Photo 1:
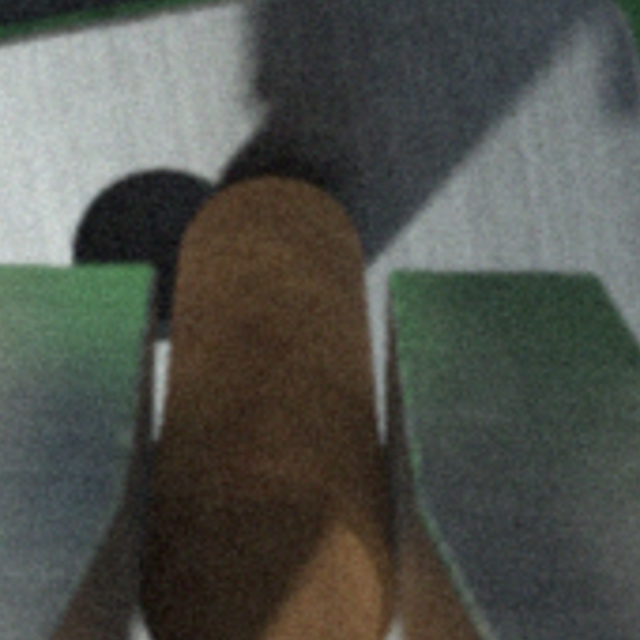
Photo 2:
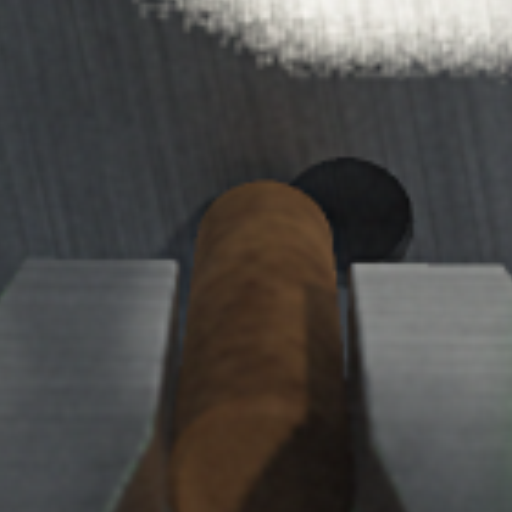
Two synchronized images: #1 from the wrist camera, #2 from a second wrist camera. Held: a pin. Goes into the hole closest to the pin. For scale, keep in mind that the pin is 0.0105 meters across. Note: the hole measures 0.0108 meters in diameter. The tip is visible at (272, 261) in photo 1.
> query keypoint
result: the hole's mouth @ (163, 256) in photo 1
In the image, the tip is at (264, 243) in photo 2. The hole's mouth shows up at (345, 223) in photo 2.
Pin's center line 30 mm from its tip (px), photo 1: (268, 518)
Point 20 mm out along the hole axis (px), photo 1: (141, 406)
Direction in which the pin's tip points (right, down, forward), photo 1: [0.01, -0.17, 0.99]
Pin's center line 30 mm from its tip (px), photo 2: (262, 430)
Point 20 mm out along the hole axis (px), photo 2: (359, 329)
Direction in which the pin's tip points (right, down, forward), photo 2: [0.01, -0.17, 0.99]
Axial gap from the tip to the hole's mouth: 2.6 mm
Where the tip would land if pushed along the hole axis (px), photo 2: (264, 231)
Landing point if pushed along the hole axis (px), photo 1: (272, 244)
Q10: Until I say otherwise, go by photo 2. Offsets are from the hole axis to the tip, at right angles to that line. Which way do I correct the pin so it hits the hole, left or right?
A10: right
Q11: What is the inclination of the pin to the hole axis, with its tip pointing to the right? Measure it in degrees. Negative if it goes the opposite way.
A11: 0.0
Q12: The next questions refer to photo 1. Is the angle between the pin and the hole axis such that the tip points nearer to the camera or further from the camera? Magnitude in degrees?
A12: 0.0 deg
